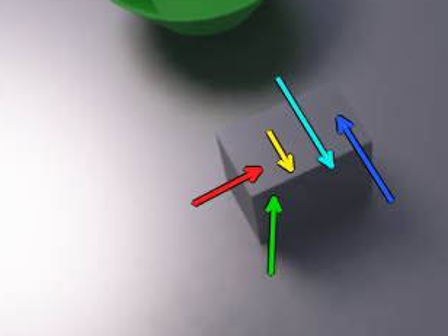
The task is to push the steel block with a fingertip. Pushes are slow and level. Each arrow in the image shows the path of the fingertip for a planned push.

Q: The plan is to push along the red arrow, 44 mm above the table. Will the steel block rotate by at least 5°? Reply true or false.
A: false
